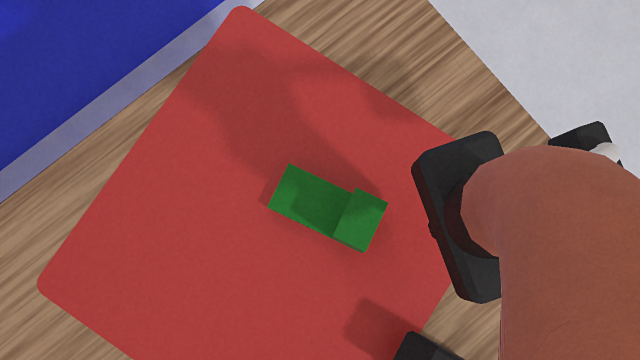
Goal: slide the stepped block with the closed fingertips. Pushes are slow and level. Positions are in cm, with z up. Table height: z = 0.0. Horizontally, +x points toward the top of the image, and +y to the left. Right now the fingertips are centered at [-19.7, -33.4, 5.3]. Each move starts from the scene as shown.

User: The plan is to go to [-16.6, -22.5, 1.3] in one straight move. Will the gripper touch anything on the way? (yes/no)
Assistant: yes

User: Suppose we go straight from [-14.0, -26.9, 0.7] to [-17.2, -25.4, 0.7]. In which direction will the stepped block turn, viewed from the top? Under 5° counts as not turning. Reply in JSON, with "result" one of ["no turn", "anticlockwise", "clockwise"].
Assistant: {"result": "anticlockwise"}
